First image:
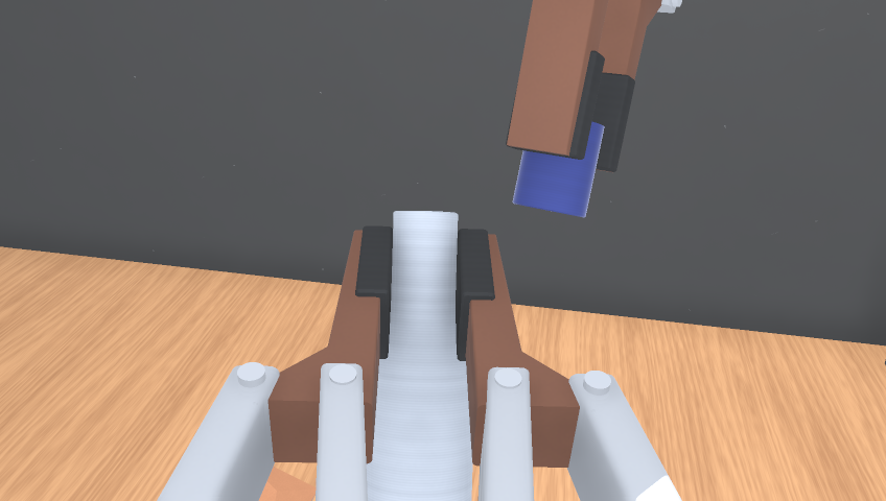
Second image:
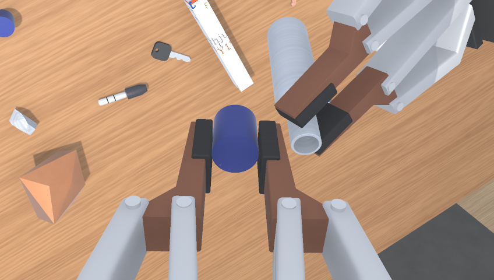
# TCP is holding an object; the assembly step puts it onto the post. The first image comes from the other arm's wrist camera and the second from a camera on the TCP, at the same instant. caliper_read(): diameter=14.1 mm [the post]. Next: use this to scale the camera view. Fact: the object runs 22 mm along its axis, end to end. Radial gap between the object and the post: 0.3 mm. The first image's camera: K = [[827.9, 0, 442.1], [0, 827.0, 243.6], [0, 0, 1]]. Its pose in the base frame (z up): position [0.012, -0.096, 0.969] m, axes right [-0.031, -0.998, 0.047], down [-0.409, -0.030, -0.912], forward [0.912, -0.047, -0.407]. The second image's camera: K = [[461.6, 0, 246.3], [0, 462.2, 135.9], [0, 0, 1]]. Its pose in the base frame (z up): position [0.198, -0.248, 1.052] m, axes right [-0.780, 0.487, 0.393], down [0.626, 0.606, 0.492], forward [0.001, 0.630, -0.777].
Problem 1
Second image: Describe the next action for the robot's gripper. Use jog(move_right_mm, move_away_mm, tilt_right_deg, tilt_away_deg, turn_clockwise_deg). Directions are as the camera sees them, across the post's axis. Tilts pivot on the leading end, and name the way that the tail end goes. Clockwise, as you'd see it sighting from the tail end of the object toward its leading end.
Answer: jog(29.9, 20.5, -1, 10, 0)
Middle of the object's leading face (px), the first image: (548, 210)
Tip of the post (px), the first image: (425, 212)
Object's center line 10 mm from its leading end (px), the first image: (556, 170)
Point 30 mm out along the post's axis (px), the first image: (429, 75)
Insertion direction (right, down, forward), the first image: [-0.03, 1.00, -0.01]
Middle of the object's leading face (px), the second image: (235, 122)
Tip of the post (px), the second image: (306, 144)
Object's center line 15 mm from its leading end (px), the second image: (235, 143)
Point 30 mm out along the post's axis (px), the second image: (315, 197)
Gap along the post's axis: 2 mm
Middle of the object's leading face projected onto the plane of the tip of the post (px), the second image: (235, 119)
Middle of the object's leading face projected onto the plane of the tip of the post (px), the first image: (548, 219)
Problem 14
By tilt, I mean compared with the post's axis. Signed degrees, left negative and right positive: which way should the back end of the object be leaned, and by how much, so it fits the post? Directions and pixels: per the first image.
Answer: -10°
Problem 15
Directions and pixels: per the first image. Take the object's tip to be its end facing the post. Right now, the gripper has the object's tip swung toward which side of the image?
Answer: Left
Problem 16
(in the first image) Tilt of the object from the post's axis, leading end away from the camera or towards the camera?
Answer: Away
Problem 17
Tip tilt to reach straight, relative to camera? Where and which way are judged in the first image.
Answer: 4° toward the camera.
